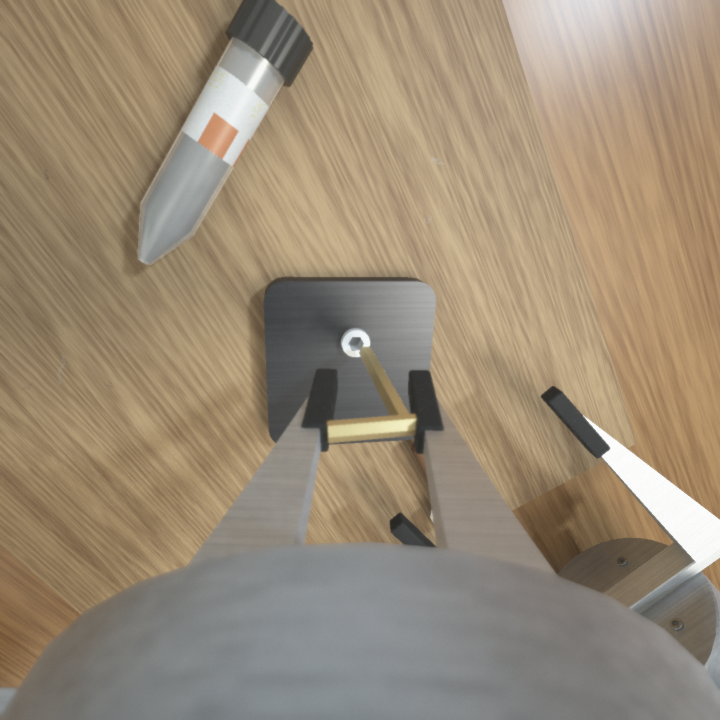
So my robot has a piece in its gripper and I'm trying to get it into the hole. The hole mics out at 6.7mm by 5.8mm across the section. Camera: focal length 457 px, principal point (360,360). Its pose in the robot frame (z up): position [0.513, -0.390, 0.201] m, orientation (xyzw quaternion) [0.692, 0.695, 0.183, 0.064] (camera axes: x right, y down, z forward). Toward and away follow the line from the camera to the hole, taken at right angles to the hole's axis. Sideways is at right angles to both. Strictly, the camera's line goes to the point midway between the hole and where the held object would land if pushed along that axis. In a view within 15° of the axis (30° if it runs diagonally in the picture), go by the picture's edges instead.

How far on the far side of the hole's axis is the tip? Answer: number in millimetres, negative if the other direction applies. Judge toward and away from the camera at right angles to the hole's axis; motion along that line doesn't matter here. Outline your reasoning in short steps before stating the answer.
Tip at (365,352), hole at (356,343)
Gap along the axis ≈ 7.1 mm
Pushed straight in, it lands at (362,346)
Its miss has a component of 5.3 px further from the camera
Scale that way ≈ 2.32 px/mm
Offset = 5.3 / 2.32 = 2.3 mm
Answer: 2.3
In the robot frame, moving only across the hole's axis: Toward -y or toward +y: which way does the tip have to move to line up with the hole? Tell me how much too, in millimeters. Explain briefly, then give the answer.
Move to the right ≈ -1.9 mm, along [-0.47, 0.88, 0.00]
Move further from the camera ≈ -2.3 mm, along [0.88, 0.47, 0.00]
y: -1.9 × 0.88 + -2.3 × 0.47 = -2.8 mm
Answer: -y, 2.8 mm
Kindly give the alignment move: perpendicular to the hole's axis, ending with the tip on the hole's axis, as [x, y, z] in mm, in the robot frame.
[-1.1, -2.7, 0.0]
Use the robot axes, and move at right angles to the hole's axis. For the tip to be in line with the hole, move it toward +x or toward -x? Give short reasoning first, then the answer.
Move to the right ≈ -1.9 mm, along [-0.47, 0.88, 0.00]
Move further from the camera ≈ -2.3 mm, along [0.88, 0.47, 0.00]
x: -1.9 × -0.47 + -2.3 × 0.88 = -1.1 mm
Answer: -x
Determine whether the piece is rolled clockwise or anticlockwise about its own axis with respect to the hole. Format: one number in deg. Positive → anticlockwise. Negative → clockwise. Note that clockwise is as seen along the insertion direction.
2
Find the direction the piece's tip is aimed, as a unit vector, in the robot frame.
[0.00, 0.00, -1.00]
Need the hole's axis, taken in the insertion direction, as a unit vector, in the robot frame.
[0.00, 0.00, -1.00]
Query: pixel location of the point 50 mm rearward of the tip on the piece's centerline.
(396,408)
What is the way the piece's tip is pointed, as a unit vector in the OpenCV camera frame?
[-0.17, -0.34, 0.92]
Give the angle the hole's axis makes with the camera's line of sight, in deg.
20°
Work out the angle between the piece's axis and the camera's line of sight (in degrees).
22°
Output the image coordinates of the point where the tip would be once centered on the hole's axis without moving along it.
(359,349)
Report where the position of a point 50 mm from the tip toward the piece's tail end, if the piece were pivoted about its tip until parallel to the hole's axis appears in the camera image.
(396,408)
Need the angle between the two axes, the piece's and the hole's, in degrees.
0°
